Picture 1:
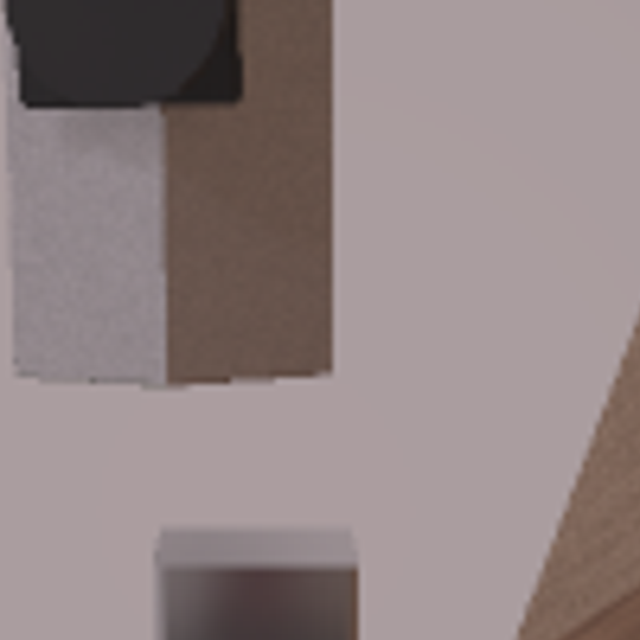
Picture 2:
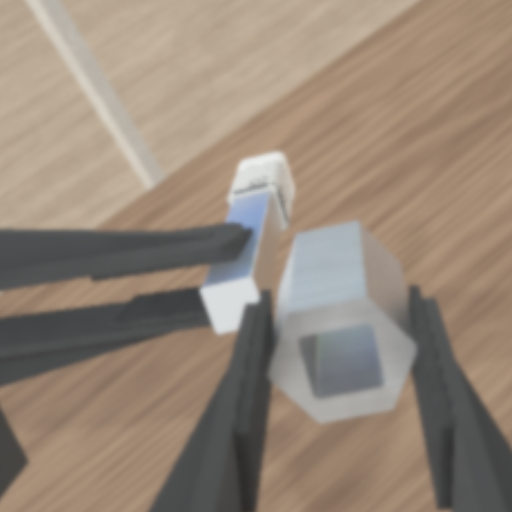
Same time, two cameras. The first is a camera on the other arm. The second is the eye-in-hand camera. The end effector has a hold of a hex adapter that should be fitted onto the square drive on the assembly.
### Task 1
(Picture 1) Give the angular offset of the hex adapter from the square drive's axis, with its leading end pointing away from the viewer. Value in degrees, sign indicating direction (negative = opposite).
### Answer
-1

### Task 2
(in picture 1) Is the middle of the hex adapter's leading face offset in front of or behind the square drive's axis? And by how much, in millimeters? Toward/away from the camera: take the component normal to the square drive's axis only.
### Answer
behind, 27.0 mm
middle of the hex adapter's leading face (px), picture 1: (179, 366)
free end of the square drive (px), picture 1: (255, 545)
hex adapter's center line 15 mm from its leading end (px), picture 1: (176, 166)
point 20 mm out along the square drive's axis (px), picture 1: (255, 230)
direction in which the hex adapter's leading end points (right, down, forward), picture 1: [0.01, 0.98, 0.18]
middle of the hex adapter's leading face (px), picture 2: (339, 274)
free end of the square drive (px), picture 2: (234, 305)
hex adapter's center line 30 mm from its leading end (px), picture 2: (341, 349)
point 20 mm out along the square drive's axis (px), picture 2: (221, 353)
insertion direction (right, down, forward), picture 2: [0.00, -0.39, 0.92]
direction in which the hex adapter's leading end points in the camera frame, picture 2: [-0.01, -0.37, 0.93]
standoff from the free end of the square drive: 8.3 mm
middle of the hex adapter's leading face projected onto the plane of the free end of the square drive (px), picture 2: (339, 258)
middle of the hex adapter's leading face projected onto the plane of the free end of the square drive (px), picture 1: (180, 474)

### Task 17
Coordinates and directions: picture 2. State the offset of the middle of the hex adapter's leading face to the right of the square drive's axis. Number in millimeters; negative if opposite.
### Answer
22.6

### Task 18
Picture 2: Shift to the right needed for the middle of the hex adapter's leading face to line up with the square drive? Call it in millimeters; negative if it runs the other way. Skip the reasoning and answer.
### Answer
-22.6
